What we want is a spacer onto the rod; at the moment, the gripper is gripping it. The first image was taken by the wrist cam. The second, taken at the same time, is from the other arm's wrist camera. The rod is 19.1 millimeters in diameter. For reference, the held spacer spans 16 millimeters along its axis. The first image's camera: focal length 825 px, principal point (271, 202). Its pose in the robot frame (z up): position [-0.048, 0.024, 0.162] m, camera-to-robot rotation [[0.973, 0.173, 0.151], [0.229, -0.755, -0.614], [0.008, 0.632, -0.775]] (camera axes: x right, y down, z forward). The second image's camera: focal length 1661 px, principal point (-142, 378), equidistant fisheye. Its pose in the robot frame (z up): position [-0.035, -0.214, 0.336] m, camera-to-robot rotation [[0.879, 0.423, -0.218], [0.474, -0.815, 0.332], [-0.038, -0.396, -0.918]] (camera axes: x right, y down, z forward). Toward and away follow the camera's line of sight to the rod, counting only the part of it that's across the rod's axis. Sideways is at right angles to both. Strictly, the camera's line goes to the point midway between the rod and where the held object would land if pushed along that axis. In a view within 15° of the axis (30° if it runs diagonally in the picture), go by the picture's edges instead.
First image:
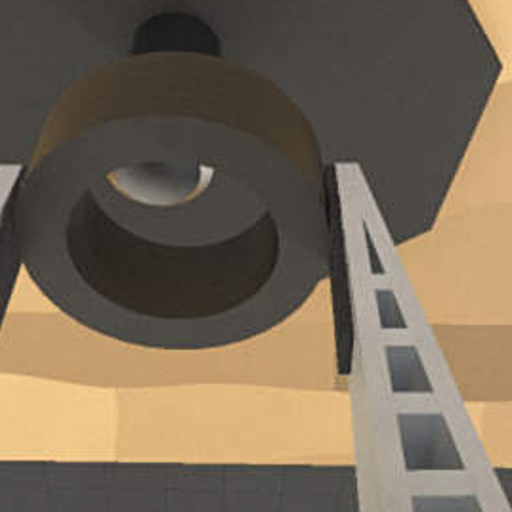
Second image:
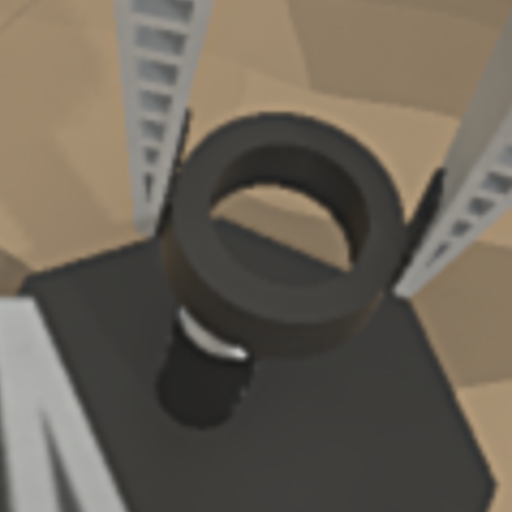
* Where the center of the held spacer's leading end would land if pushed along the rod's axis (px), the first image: (187, 135)
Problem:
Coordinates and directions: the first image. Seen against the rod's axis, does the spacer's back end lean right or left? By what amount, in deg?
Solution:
0 degrees
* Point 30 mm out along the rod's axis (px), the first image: (136, 296)
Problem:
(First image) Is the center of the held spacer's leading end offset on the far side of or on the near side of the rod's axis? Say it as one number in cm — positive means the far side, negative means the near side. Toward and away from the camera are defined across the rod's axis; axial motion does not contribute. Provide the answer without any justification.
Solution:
-0.8
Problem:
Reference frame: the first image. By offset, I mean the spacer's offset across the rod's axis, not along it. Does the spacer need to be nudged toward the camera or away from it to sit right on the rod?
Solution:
Away from it
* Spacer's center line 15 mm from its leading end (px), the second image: (289, 217)
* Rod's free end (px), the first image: (157, 170)
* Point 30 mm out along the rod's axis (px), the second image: (257, 233)
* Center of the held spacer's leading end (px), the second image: (274, 255)
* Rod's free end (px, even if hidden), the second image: (230, 306)
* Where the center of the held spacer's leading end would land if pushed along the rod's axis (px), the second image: (263, 281)
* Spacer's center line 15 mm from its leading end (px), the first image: (174, 240)
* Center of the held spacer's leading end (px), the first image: (182, 175)
